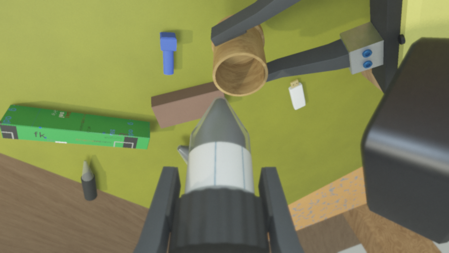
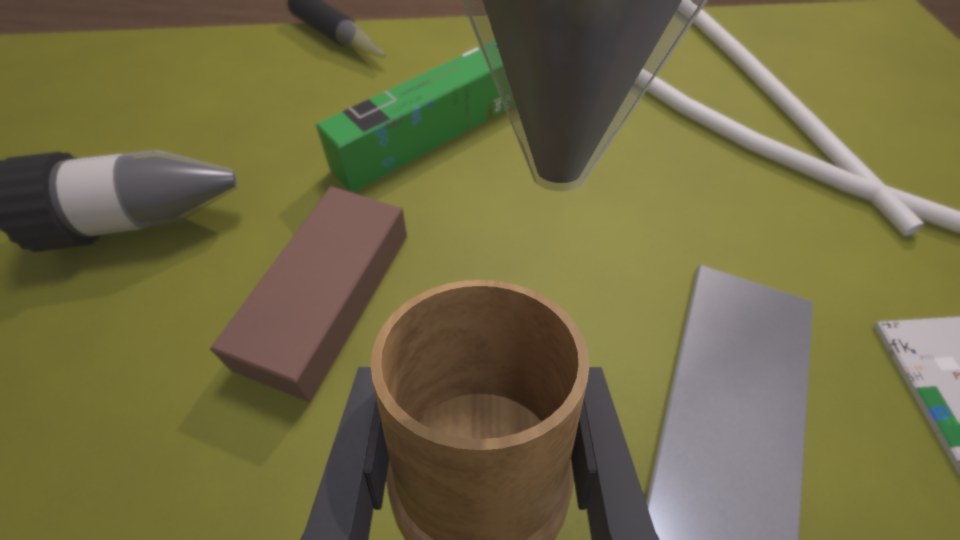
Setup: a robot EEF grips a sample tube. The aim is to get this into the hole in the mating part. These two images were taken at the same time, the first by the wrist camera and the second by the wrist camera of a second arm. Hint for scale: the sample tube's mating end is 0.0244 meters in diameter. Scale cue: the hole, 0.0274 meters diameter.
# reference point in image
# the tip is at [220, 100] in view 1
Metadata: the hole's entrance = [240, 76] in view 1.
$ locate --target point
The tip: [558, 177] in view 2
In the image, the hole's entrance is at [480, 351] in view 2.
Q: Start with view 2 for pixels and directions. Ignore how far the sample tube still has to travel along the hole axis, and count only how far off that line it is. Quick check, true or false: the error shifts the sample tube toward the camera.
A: False
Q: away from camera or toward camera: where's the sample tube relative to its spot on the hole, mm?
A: away from camera, 8.0 mm
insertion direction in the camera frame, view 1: [-0.01, -0.79, 0.62]
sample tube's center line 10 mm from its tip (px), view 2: [567, 96]
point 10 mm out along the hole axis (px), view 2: [480, 299]
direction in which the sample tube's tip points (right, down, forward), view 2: [0.00, 0.76, 0.65]
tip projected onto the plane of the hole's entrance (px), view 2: [542, 314]
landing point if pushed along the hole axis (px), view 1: [220, 68]
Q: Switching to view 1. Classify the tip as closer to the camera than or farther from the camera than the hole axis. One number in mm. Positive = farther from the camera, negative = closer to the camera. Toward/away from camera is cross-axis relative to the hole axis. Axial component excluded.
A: -5.7
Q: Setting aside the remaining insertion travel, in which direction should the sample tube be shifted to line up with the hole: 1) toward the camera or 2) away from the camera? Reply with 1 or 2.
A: 2
